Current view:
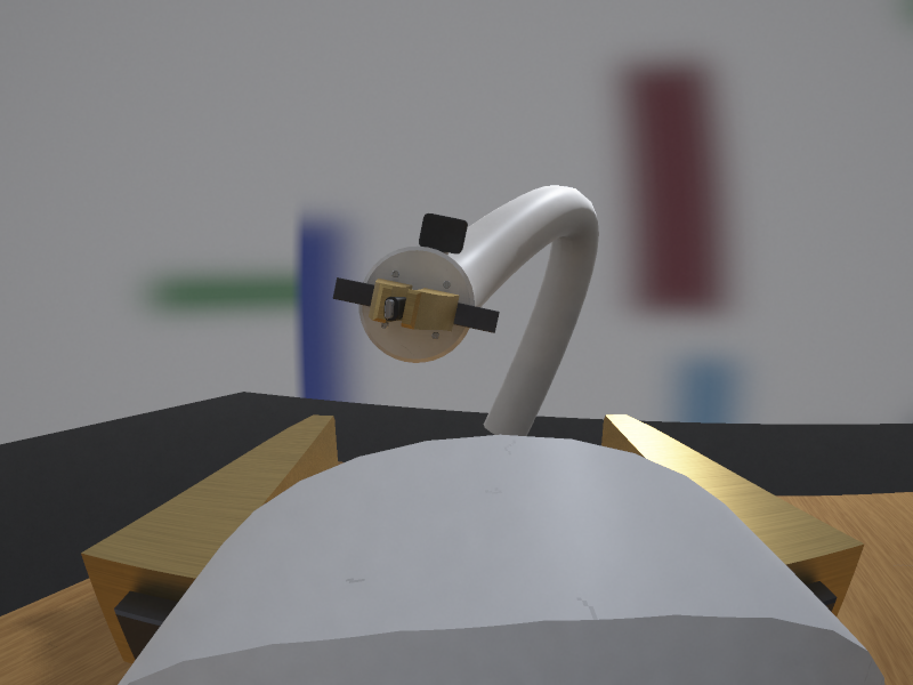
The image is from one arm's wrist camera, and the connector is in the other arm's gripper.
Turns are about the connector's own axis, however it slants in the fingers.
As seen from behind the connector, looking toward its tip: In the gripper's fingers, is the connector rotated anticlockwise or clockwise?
clockwise

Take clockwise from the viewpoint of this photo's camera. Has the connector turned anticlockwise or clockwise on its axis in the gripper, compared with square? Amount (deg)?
anticlockwise, 8°
